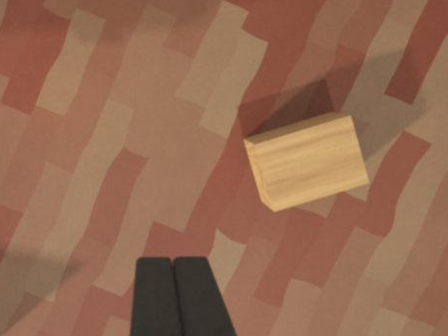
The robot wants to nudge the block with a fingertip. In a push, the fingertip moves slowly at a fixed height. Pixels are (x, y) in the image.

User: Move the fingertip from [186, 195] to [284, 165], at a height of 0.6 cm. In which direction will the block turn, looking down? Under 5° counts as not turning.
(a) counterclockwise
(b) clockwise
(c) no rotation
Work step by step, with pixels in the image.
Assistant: In the image, it goes mostly right.
The center of mass is at [303, 160].
The push's line passes through the center of mass.
Pushing right, through the center of mass, slides it with almost no turn.
Answer: c
